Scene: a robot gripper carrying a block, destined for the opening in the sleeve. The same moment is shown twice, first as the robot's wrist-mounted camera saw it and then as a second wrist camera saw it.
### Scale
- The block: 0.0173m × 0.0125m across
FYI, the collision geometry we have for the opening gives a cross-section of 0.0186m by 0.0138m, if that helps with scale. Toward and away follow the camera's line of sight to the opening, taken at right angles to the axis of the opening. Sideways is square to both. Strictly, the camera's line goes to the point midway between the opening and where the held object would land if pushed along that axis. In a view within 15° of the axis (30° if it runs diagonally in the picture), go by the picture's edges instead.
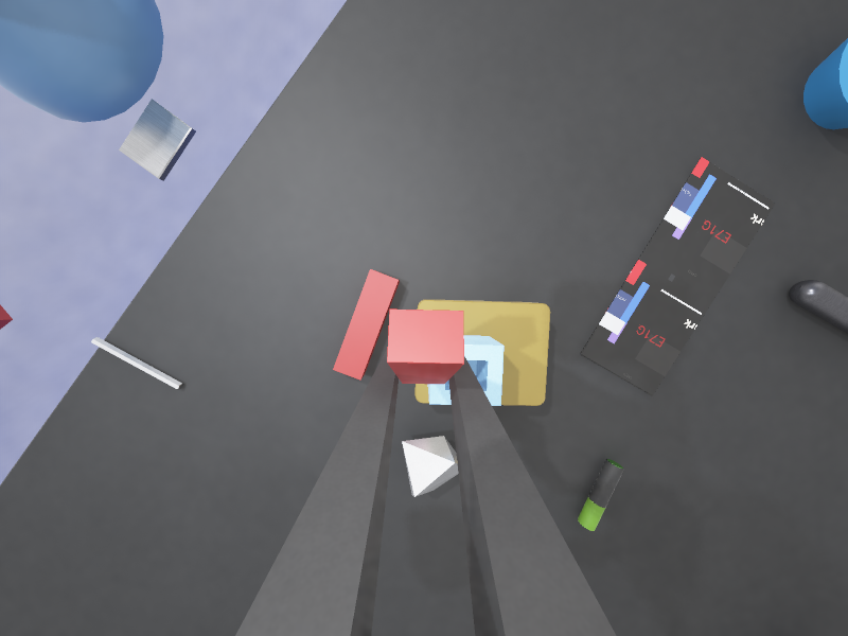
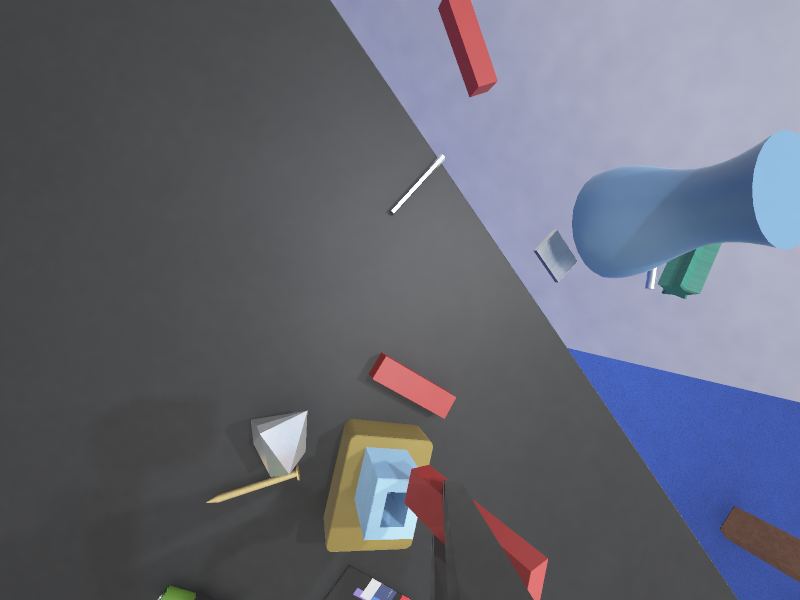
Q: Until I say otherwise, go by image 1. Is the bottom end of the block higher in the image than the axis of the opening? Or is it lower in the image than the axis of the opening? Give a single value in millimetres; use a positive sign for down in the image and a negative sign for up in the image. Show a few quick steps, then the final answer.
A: Tip at (423, 368), opening at (466, 375)
Gap along the axis ≈ 8.0 mm
Pushed straight in, it lands at (423, 364)
Its miss has a component of 11.0 px up in the image
Scale that way ≈ 2.21 px/mm
Offset = 11.0 / 2.21 = 5.0 mm
=> -5.0
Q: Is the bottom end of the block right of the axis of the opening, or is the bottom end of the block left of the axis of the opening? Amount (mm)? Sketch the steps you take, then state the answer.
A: Tip at (423, 368), opening at (466, 375)
Gap along the axis ≈ 8.0 mm
Pushed straight in, it lands at (423, 364)
Its miss has a component of 43.2 px left
Scale that way ≈ 2.25 px/mm
Offset = 43.2 / 2.25 = 19.2 mm
=> 19.2 mm left
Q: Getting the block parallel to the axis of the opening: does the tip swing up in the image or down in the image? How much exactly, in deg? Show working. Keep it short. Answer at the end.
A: Tip at (423, 368)
50 mm back along its center line: (425, 346)
If it were straight, that would be at (425, 414)
The difference has a component of 65.0 px up in the image
At about 3.72 px/mm, that's 65.0 / 3.72 = 17.5 mm
Its rear end leans asin(17.5 / 50) = 20° that way, so its tip points down in the image
=> 20° up
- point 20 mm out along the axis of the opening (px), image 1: (474, 388)
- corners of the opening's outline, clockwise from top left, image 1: (446, 359), (488, 360), (486, 391), (445, 390)
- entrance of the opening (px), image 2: (395, 509)
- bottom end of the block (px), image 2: (416, 483)
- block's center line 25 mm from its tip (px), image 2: (453, 516)
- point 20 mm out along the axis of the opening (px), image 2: (408, 540)
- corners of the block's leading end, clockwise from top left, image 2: (411, 468), (428, 464), (422, 497), (404, 503)
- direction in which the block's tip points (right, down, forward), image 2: [-0.61, -0.11, 0.79]
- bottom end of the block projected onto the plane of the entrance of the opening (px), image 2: (411, 473)
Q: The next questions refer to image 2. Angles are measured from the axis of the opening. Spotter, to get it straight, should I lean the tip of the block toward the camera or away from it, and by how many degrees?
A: Away from the camera, 12°
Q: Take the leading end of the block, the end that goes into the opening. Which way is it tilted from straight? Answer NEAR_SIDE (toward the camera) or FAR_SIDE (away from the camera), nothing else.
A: NEAR_SIDE
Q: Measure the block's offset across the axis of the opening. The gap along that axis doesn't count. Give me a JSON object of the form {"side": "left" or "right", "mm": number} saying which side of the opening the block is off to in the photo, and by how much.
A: {"side": "right", "mm": 15.2}
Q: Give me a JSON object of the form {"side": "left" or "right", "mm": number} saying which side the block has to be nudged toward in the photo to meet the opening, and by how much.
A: {"side": "left", "mm": 15.2}
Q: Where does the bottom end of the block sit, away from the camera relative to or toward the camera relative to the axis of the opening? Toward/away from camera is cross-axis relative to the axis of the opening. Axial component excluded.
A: toward
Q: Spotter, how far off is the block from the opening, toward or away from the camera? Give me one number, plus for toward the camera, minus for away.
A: +12.7 mm
